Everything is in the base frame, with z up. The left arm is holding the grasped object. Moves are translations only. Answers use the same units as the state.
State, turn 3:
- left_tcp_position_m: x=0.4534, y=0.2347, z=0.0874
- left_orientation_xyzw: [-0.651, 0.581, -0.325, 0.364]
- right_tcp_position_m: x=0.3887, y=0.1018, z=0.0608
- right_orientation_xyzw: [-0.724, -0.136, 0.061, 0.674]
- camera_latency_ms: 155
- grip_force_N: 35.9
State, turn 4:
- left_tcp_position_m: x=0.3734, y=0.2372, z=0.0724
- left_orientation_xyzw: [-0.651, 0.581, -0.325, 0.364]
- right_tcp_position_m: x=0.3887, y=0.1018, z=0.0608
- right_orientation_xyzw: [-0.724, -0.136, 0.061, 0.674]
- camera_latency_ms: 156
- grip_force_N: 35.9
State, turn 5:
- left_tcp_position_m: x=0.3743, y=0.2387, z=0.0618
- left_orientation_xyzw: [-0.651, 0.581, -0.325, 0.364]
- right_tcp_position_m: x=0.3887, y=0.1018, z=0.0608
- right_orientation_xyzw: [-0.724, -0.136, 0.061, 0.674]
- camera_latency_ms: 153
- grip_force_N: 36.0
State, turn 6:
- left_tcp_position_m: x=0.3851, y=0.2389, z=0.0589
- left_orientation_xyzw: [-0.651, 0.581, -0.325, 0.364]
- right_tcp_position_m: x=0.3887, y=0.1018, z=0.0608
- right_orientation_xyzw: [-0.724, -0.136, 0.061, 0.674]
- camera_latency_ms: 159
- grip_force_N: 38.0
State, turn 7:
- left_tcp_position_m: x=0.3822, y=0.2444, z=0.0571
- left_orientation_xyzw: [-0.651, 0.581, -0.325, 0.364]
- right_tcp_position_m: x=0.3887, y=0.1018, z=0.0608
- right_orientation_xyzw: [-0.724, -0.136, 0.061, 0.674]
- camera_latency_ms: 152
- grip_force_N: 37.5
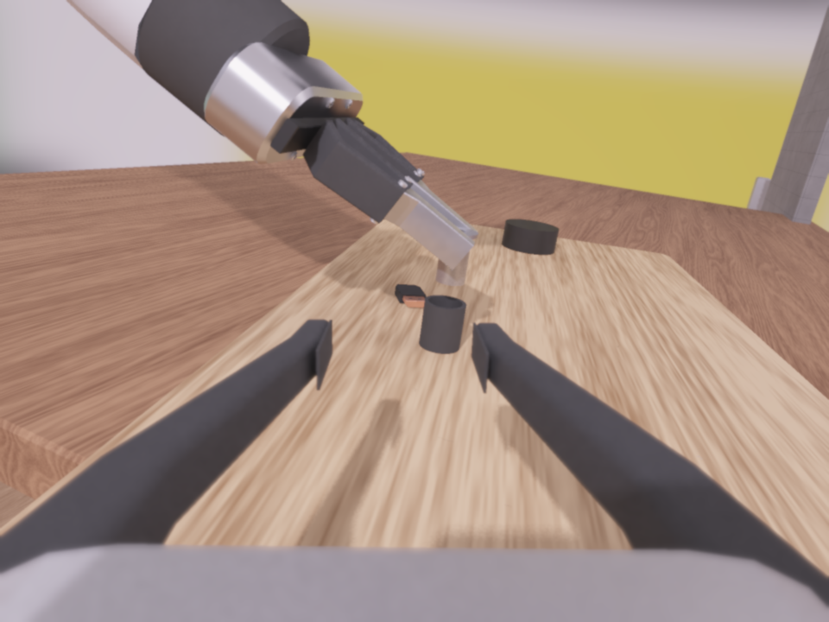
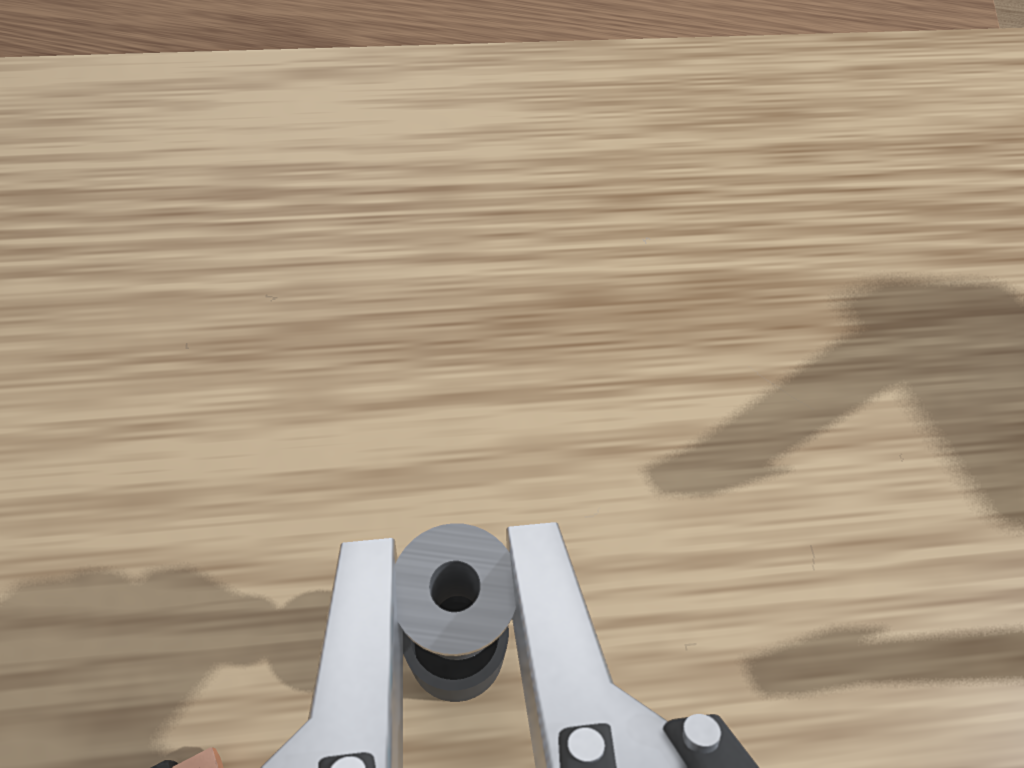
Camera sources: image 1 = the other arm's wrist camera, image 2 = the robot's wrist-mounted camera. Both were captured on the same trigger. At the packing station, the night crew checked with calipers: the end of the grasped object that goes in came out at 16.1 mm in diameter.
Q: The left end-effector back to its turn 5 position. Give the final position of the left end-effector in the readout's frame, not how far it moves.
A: x=0.3743, y=0.2387, z=0.0618
